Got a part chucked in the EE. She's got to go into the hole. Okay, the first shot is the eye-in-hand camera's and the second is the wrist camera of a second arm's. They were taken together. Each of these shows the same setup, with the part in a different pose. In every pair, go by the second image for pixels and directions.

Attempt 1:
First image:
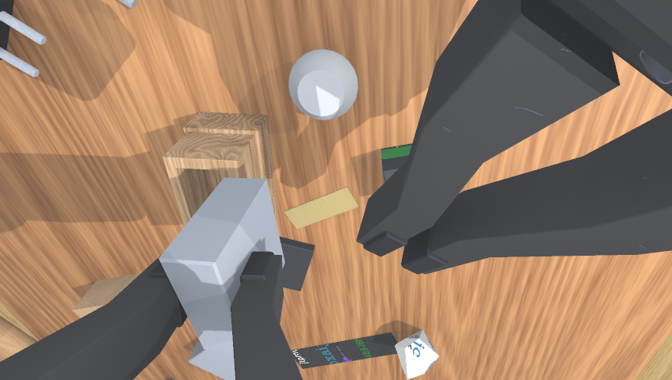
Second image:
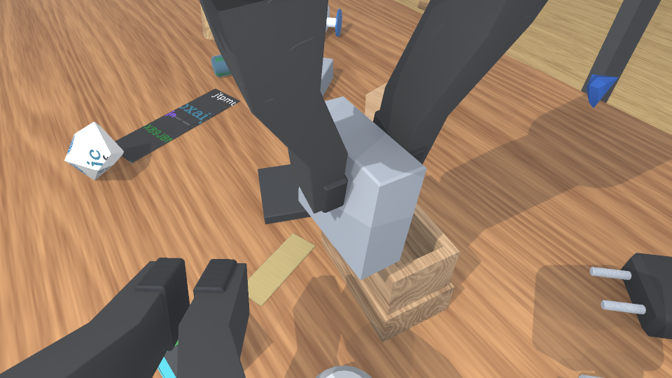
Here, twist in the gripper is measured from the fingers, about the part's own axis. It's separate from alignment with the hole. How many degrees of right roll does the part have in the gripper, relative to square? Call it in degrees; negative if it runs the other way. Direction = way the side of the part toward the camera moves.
5
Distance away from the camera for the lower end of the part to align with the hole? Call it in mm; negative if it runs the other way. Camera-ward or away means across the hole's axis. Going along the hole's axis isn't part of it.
21
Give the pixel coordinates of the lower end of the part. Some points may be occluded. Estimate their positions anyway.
(345, 230)

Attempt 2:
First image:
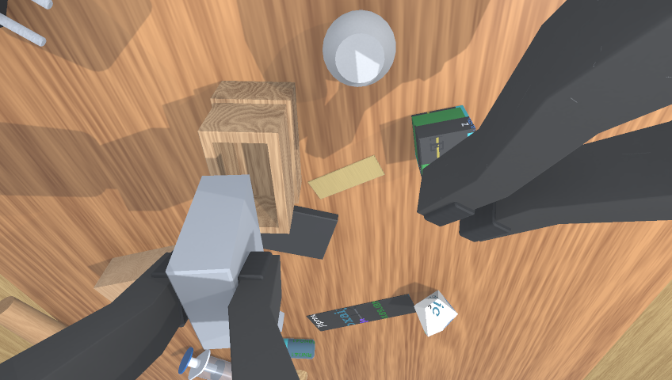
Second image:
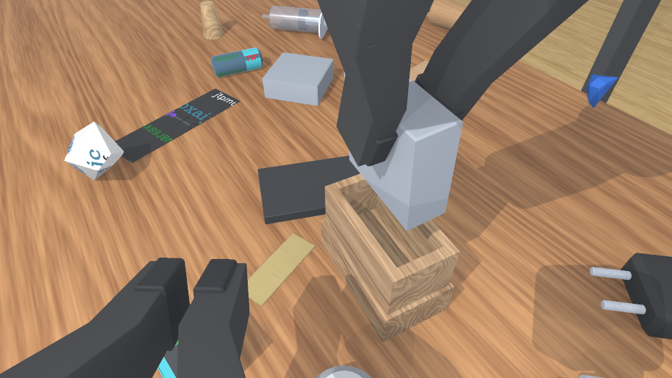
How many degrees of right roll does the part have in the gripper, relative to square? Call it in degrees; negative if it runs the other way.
0
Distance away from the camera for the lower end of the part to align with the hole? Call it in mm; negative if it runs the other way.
-1
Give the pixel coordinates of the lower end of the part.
(394, 185)

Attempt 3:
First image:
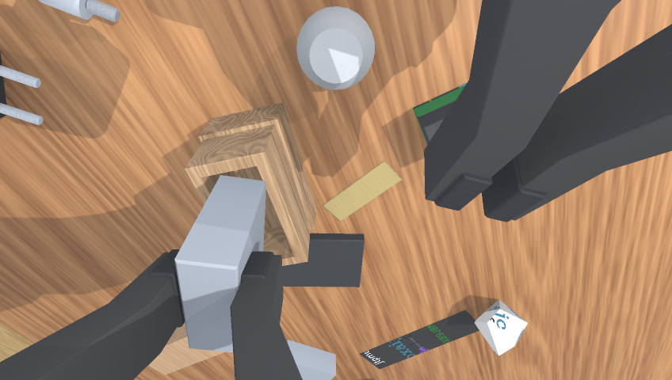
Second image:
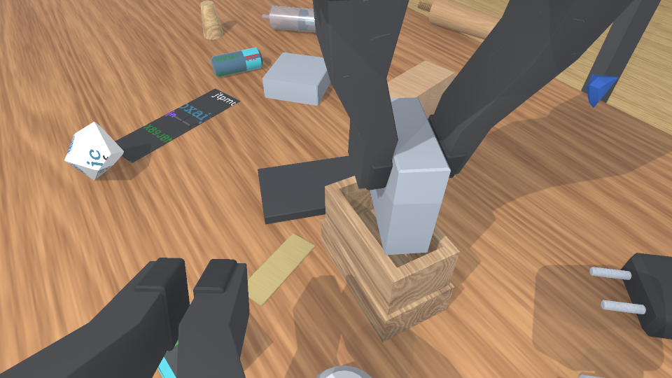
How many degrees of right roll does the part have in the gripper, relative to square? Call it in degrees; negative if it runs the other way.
-8
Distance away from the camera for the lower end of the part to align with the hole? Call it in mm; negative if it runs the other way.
-1
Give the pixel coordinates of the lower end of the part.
(394, 214)
